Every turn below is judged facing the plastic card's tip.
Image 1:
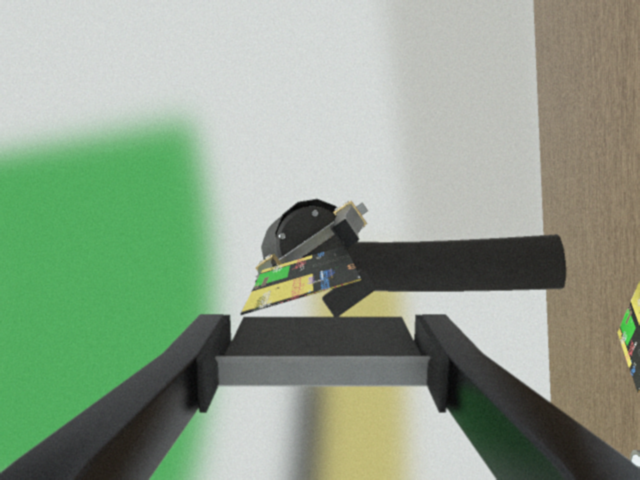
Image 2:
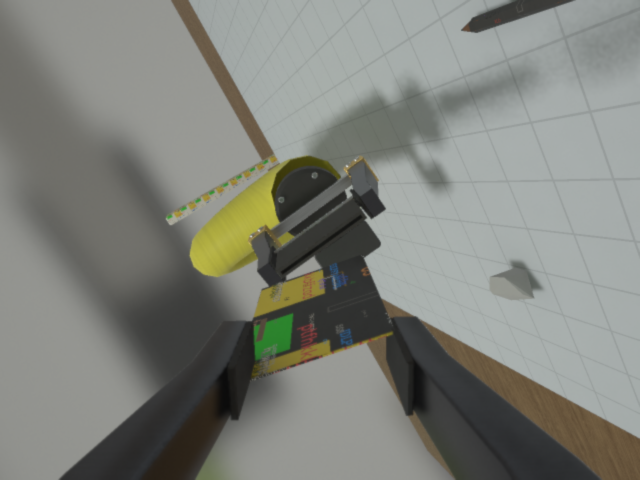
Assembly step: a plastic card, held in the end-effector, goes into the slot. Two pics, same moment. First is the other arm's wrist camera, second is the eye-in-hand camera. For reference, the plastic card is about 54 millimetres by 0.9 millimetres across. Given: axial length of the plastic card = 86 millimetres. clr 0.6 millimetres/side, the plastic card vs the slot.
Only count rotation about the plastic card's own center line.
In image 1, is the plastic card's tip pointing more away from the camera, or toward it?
Toward
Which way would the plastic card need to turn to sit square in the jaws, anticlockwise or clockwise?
Anticlockwise
